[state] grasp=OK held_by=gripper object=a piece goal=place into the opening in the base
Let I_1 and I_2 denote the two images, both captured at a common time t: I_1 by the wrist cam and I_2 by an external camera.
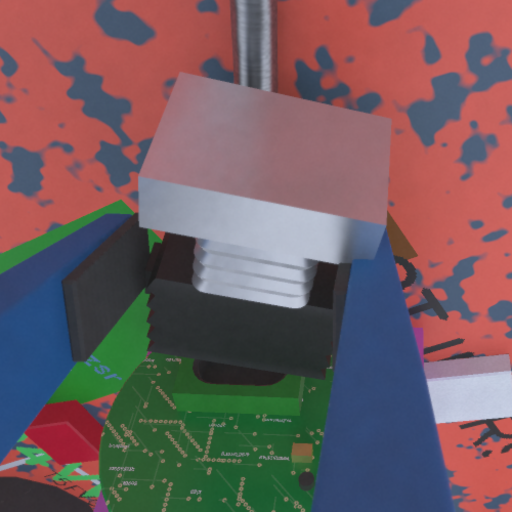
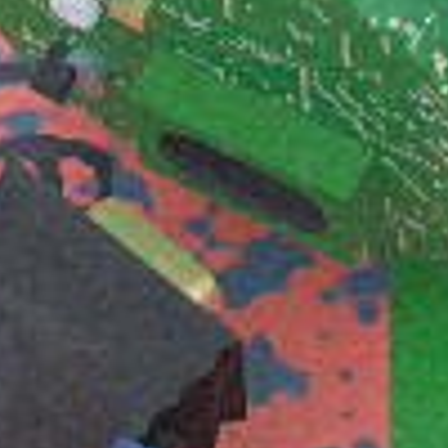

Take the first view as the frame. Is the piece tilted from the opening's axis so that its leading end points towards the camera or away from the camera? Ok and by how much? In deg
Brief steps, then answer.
Leading end at (242, 343)
50 mm back along its center line: (269, 194)
If it were straight, that would be at (212, 171)
The difference has a component of 24.9 px towards the camera
At about 3.42 px/mm, that's 24.9 / 3.42 = 7.3 mm
Its back end leans asin(7.3 / 50) = 8° that way, so its leading end points away from the camera
So: away, 8 degrees

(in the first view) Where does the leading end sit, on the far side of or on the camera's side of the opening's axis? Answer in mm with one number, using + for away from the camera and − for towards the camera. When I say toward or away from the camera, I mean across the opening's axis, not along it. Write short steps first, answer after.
The first view: leading end at (242, 343), opening at (241, 364)
The second view: leading end at (163, 249), opening at (241, 182)
Let g be the gap along the axis, d the offset away from the first view's camera, and s the offset to the right in the first view
s ≈ 1.0 mm
In the first view it looks 4.6 mm out along the axis: 0.61 g + 0.79 d = 4.6
In the second view it looks 11.7 mm out along the axis: 0.93 g + 0.3 d + 0.21 s = 11.7
Solving: g = 14.0 mm, d = -4.9 mm
So: -4.9

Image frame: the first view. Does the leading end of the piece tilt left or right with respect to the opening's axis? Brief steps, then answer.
Leading end at (242, 343)
50 mm back along its center line: (269, 194)
If it were straight, that would be at (212, 171)
The difference has a component of 50.7 px right
At about 5.6 px/mm, that's 50.7 / 5.6 = 9.1 mm
Its back end leans asin(9.1 / 50) = 10° that way, so its leading end points left
So: left

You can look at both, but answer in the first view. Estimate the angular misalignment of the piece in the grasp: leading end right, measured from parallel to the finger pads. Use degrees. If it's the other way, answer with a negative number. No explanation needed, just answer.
-13

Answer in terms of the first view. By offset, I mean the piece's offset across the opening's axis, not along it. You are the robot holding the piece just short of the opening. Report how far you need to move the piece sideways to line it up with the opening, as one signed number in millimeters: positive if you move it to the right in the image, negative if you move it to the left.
-1.0 mm

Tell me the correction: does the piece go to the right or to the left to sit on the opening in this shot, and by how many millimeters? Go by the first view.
To the left, 1.0 millimeters
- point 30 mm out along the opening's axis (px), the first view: (226, 281)
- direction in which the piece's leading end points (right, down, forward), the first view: [-0.24, 0.65, 0.73]
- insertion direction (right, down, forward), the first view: [-0.02, 0.73, 0.68]
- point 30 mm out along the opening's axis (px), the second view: (116, 383)
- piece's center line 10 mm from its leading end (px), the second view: (106, 304)
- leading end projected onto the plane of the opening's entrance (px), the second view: (221, 158)
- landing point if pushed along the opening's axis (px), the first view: (248, 379)

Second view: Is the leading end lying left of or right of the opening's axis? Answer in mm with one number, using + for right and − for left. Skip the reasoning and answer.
-3.7

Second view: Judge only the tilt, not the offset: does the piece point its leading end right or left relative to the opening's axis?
right
